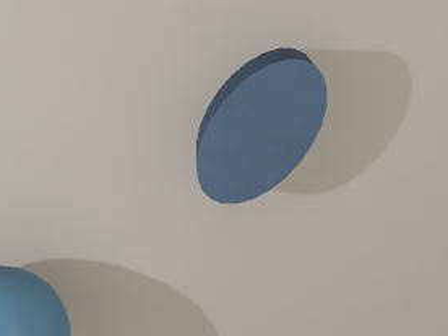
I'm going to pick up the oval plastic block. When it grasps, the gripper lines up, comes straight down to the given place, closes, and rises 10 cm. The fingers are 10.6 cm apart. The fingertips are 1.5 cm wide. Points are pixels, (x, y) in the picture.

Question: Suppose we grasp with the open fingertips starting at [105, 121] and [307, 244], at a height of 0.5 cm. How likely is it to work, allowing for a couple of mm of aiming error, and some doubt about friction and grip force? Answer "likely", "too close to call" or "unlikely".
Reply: too close to call
